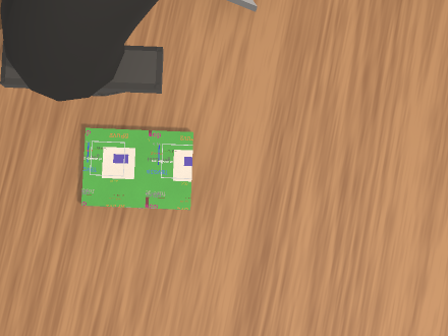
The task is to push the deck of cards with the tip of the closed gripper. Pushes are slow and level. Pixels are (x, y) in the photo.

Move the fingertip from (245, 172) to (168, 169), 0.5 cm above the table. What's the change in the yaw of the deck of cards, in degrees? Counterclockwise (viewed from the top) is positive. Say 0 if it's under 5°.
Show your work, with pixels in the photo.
In the photo, it goes mostly left.
The center of mass is at (138, 169).
The push's line passes through the center of mass.
Pushing left, through the center of mass, slides it with almost no turn.
Answer: 0
